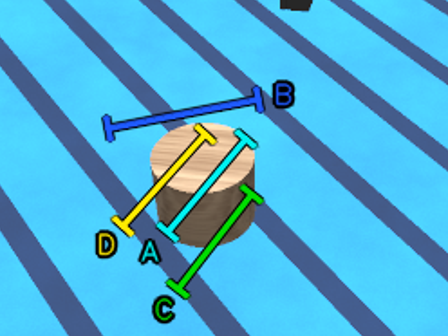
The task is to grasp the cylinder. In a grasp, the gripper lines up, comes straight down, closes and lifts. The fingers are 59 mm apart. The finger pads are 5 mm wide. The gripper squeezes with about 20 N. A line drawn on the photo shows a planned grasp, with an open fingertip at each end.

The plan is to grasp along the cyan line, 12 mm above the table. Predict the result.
It's held firmly, and lifts cleanly.
